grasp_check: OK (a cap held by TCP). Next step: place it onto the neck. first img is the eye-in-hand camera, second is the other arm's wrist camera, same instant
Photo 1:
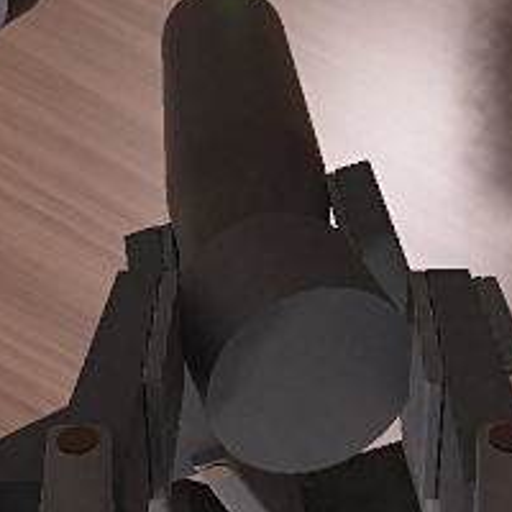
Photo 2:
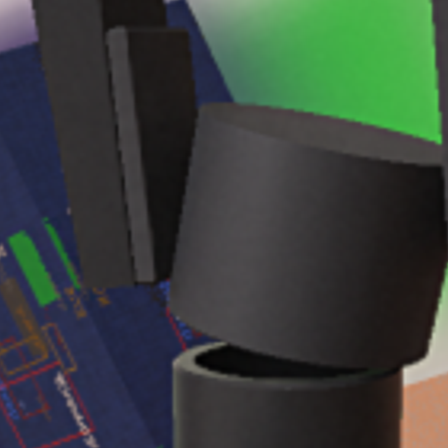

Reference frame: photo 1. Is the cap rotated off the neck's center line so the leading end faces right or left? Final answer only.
left
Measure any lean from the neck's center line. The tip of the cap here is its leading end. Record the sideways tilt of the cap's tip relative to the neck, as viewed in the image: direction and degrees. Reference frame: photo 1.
Left, 11°
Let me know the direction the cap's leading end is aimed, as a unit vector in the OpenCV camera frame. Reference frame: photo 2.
[-0.18, 0.93, 0.32]
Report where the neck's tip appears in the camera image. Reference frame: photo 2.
(287, 358)
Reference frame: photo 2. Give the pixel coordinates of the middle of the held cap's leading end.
(297, 327)
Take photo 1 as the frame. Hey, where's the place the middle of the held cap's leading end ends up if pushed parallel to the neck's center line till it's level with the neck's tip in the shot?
(267, 290)
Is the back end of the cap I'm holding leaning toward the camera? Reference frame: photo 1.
No.
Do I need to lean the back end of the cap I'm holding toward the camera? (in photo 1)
Yes.
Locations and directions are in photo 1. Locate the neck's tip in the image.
(266, 307)
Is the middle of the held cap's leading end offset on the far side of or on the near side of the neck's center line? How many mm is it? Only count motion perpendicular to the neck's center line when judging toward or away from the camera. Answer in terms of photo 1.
near side, 3 mm
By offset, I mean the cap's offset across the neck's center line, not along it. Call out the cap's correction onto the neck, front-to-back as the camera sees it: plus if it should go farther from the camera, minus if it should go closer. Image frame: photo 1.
+3 mm
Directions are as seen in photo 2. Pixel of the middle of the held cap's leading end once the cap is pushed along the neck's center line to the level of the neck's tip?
(297, 353)
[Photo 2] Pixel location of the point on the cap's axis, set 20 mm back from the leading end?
(332, 151)
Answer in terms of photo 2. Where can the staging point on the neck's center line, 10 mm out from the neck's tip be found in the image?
(287, 269)
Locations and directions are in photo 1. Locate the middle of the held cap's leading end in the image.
(269, 300)
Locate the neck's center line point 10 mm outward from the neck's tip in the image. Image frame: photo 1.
(271, 343)
